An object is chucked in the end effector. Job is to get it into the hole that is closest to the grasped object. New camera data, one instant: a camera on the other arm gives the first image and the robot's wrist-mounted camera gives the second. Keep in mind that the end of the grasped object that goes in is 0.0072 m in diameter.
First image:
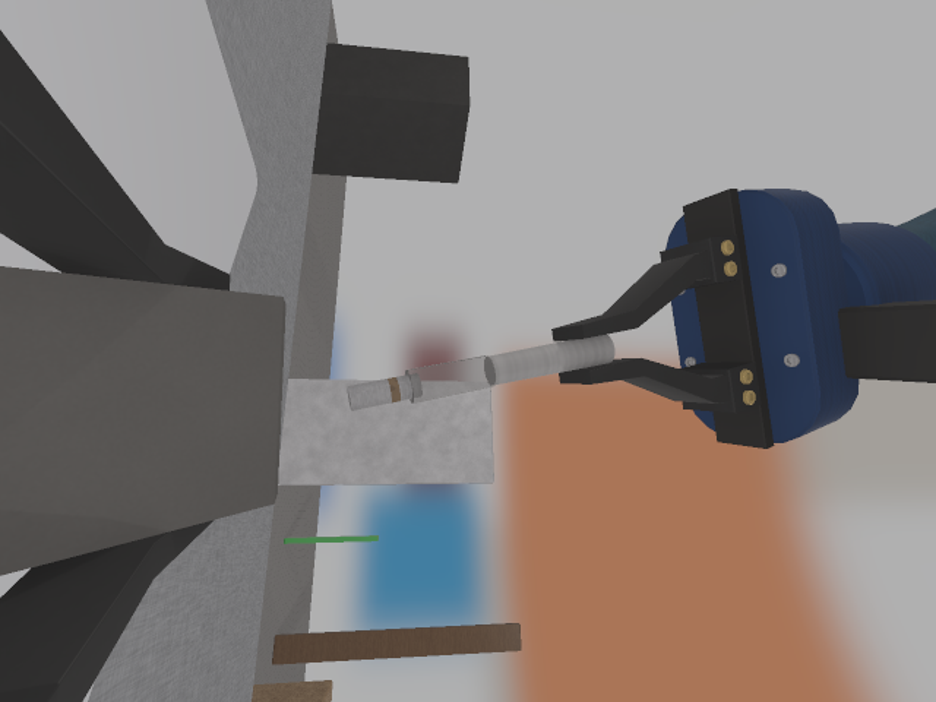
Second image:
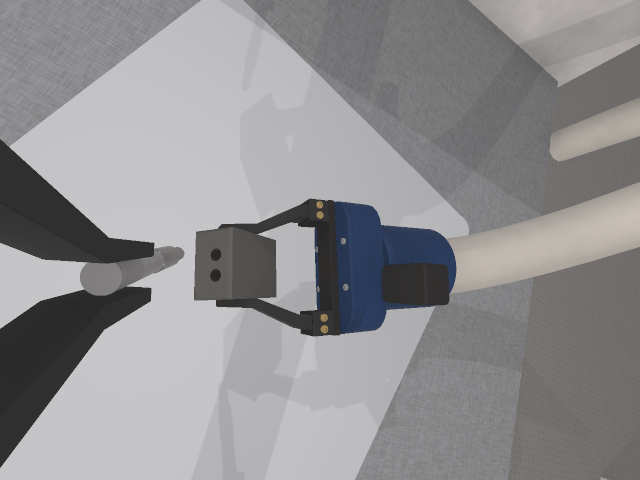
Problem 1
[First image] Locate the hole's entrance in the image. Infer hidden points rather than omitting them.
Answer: [259, 417]

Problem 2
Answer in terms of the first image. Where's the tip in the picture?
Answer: [349, 398]

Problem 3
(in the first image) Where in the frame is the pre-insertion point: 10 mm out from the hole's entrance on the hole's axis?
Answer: [298, 413]

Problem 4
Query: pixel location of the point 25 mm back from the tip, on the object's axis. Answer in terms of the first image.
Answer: [433, 382]

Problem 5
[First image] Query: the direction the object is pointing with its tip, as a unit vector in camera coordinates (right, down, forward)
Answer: [-0.93, 0.17, -0.32]

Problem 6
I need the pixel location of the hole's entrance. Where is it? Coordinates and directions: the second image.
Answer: [215, 254]

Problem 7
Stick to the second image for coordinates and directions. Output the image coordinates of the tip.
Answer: [177, 253]

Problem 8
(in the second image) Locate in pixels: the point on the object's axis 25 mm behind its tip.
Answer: [164, 257]

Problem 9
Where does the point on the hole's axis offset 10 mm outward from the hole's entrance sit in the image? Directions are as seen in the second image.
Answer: [204, 252]

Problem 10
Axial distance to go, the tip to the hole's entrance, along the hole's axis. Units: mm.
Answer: 27.8 mm

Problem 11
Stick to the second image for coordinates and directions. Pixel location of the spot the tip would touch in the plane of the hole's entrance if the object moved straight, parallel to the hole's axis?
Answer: [211, 258]

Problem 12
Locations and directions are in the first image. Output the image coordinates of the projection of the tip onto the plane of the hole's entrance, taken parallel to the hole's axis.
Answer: [252, 406]

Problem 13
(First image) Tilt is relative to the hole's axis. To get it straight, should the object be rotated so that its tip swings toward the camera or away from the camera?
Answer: Toward the camera

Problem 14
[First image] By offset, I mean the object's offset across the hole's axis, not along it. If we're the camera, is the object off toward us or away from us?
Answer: away from us

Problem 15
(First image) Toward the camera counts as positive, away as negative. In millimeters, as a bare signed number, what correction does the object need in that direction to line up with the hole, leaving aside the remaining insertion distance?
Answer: 2.8

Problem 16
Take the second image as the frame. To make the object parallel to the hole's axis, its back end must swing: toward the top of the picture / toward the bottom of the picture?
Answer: up

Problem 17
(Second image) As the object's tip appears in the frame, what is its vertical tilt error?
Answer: Tip tilted up
